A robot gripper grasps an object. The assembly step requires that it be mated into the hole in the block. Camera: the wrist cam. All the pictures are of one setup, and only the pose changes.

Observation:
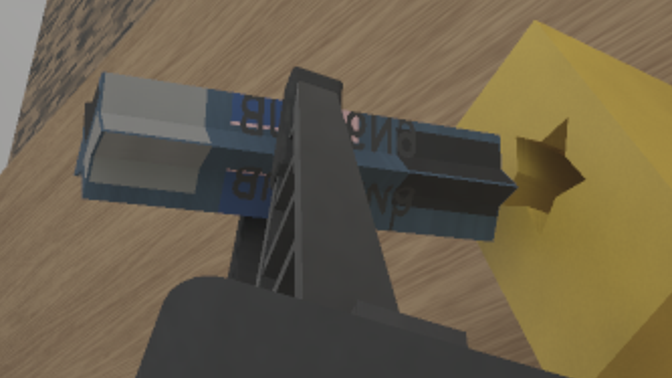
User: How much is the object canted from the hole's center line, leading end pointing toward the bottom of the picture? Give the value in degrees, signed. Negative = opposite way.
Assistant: -10.4
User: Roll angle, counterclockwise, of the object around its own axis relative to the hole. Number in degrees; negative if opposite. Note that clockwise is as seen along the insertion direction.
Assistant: 4.7
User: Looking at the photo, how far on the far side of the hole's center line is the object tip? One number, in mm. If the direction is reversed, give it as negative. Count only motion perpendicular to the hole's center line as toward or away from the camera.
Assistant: 7.5
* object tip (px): x=487, y=188
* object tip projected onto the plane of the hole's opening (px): x=510, y=196

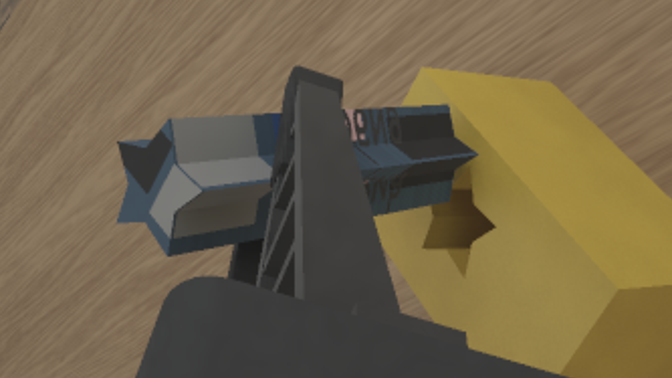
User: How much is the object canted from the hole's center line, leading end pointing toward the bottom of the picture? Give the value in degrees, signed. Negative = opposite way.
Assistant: -5.8
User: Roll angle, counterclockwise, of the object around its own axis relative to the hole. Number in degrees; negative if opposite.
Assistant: 0.0
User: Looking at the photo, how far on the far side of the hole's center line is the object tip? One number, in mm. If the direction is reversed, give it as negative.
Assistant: 2.0
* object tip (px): x=436, y=152
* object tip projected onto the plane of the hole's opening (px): x=449, y=152
